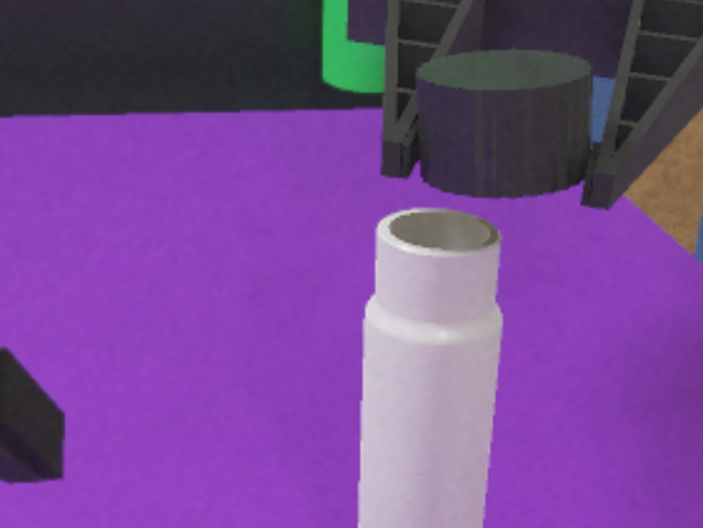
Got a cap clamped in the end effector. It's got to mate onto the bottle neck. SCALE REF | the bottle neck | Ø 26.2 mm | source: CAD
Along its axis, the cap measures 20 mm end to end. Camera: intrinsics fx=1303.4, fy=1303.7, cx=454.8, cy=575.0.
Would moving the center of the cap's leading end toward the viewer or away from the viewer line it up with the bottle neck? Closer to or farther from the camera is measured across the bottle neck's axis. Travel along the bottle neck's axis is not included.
away
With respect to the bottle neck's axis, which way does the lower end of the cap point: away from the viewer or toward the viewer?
toward
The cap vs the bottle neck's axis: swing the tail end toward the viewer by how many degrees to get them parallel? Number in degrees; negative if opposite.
+2
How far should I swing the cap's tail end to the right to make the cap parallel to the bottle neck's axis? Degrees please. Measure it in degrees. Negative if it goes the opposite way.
+6
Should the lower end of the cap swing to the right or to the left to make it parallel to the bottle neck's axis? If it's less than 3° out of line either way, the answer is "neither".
left
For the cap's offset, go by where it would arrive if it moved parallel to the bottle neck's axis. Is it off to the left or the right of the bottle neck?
right
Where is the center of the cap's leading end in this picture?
[505, 172]
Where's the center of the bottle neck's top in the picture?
[439, 230]
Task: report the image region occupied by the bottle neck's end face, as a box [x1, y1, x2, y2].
[380, 208, 498, 253]
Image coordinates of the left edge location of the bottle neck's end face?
[379, 225]
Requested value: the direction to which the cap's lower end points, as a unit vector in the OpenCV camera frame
[0.03, 0.83, 0.55]
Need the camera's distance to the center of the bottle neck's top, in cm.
28.3 cm
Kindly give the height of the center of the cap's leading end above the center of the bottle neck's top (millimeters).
16
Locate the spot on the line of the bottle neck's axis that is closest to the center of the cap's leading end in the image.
[444, 156]
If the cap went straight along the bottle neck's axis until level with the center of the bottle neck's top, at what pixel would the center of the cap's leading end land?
[498, 246]
